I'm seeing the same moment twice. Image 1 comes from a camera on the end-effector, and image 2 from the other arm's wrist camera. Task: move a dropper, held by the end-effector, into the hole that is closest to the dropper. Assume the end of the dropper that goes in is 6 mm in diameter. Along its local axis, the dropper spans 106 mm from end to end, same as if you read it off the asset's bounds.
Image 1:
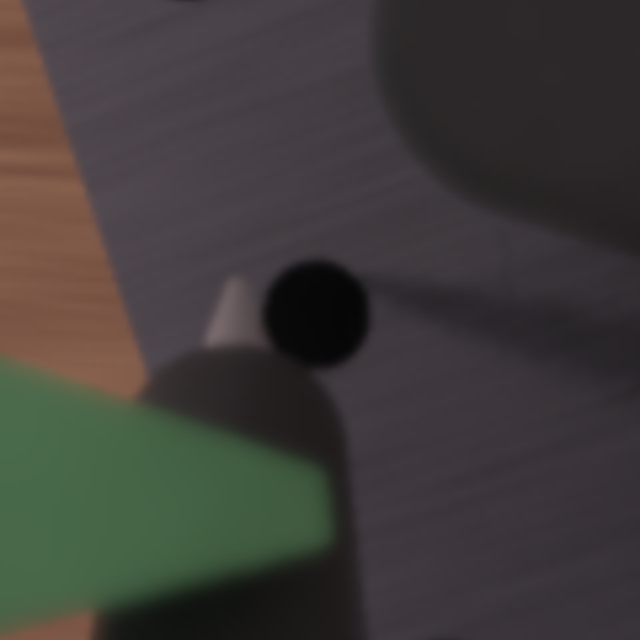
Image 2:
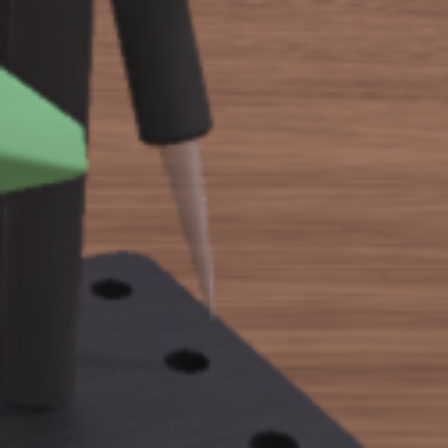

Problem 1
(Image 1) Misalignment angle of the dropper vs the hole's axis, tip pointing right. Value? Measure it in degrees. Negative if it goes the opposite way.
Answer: -12.2

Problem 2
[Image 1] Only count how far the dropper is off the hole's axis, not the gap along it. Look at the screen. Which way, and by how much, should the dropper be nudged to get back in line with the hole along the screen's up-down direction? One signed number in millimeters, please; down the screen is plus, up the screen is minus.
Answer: +1.5 mm

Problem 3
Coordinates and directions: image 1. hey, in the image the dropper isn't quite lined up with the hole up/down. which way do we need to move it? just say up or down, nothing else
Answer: down

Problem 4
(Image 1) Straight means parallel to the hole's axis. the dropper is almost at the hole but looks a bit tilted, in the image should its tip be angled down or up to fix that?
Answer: its tip should be angled down.
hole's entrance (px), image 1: [316, 314]
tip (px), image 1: [237, 288]
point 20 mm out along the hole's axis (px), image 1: [241, 315]
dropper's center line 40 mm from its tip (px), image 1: [231, 552]
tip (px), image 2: [213, 319]
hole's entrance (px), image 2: [186, 361]
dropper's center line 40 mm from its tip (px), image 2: [158, 46]
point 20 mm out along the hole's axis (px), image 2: [197, 239]
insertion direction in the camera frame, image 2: [-0.03, 0.89, 0.45]
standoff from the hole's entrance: 7.9 mm
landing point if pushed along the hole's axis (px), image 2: [209, 366]
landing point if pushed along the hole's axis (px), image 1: [267, 289]

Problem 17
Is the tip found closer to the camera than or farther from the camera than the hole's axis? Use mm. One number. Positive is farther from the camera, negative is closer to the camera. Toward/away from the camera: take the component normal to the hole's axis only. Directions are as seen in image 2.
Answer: -0.8

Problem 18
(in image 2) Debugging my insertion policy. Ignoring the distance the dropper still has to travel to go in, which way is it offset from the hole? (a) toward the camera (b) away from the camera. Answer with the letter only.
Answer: a
